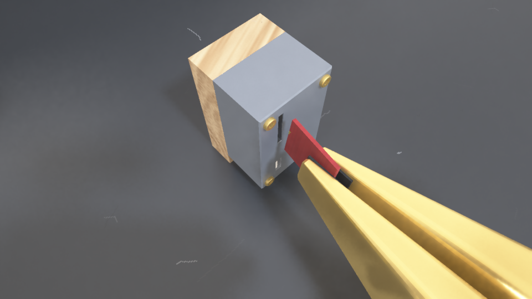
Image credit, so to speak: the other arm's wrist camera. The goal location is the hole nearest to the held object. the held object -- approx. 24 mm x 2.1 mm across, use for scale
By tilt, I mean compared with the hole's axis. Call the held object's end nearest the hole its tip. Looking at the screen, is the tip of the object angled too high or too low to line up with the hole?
Too high
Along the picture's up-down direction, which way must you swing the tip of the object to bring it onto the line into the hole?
Downward
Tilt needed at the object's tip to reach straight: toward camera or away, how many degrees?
Toward, 4°
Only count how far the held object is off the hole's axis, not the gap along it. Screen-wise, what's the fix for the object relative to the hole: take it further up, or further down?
Take it further down on the screen.
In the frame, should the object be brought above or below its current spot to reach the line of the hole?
Below
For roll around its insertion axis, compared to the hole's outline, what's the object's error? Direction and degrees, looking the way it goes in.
Clockwise 9°
